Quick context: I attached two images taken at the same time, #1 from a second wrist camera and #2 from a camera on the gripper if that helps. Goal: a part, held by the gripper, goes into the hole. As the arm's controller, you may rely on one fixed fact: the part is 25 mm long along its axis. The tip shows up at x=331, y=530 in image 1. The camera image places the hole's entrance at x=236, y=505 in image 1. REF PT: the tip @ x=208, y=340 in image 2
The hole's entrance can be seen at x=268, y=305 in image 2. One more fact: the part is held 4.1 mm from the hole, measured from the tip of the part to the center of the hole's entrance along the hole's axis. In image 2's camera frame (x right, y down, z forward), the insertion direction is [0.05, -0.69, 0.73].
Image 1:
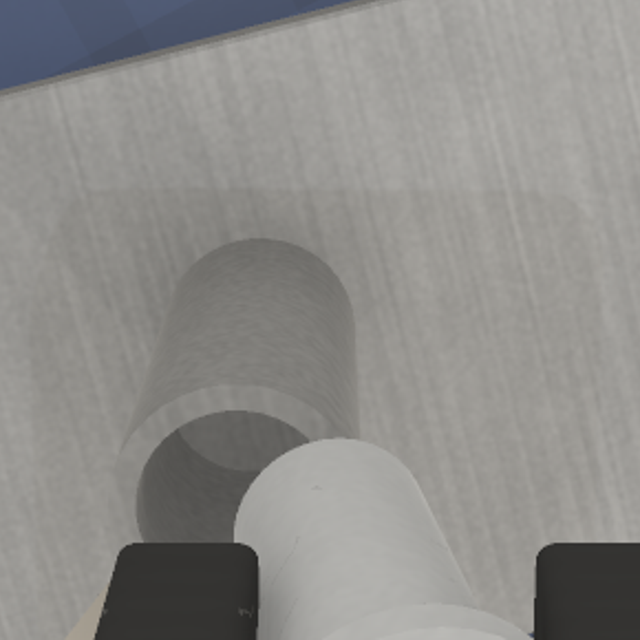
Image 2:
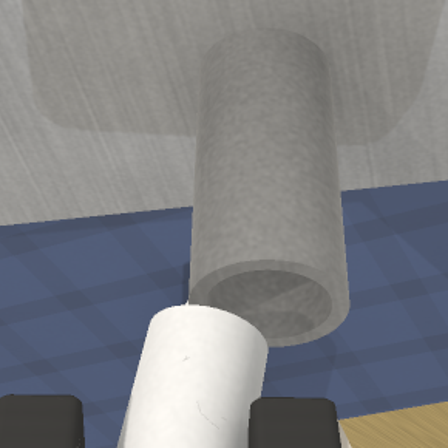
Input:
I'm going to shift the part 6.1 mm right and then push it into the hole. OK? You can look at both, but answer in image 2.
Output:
No. Swing the part's tail end 9 deg right, pivoting on its tip. Then make that move, and guide it straight in.
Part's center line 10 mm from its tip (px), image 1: x=360, y=617
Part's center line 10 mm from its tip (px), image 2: x=187, y=434
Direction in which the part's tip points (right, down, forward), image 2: [0.22, -0.66, 0.72]
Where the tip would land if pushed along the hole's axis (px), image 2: x=209, y=303
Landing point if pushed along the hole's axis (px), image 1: x=330, y=500
